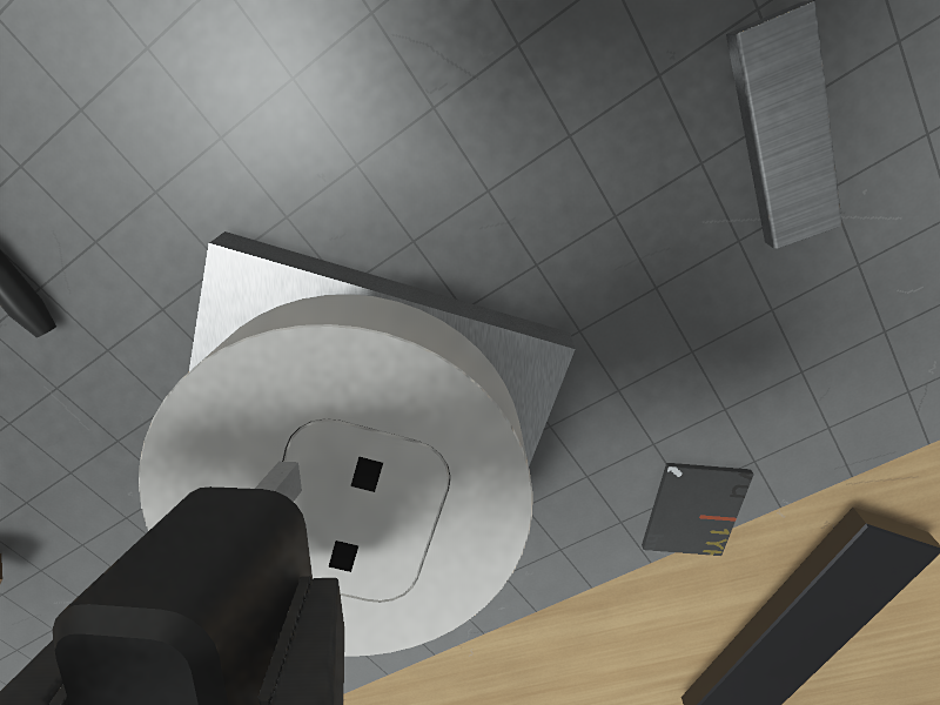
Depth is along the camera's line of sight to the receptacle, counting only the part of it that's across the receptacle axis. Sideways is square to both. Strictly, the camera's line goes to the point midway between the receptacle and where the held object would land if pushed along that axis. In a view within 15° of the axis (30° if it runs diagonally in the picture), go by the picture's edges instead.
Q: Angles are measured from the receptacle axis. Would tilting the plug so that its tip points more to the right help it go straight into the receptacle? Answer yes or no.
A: no
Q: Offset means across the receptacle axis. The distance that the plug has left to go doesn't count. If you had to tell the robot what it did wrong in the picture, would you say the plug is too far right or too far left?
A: I'd say it's too far left.
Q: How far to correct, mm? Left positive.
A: -10.8 mm
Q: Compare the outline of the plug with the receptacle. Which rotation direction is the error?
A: Counterclockwise
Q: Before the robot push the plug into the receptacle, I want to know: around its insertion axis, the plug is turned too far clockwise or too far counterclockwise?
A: Too far counterclockwise
